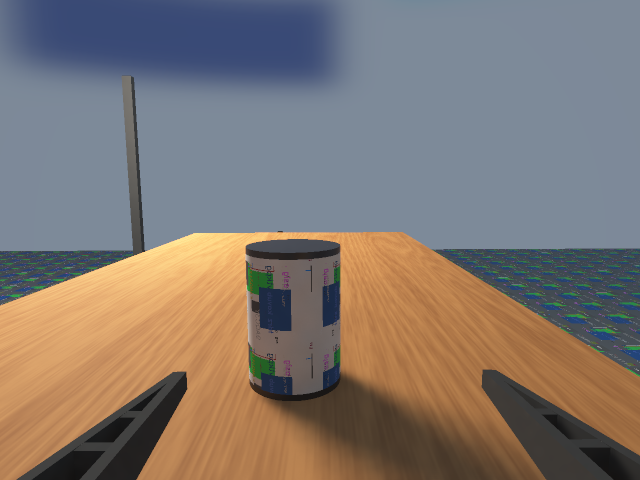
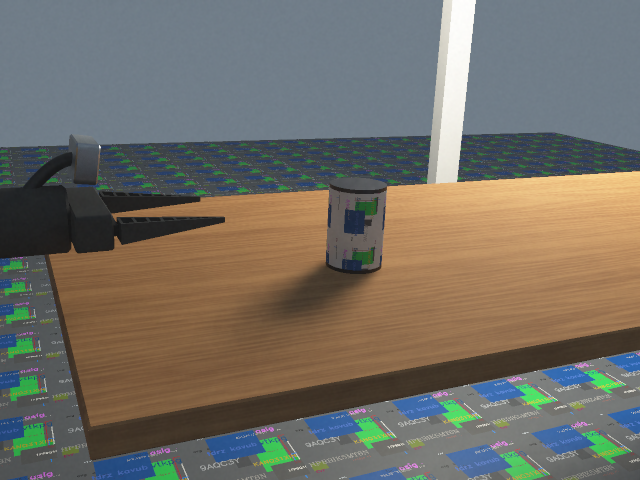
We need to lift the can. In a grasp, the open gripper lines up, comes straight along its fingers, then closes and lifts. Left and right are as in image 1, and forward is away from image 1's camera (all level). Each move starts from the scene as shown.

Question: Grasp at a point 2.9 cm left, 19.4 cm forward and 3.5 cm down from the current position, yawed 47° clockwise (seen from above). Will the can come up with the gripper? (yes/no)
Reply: yes

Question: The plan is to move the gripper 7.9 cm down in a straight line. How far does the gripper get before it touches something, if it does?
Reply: About 6.2 cm

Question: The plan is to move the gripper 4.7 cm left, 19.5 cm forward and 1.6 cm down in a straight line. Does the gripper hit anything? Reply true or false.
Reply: true
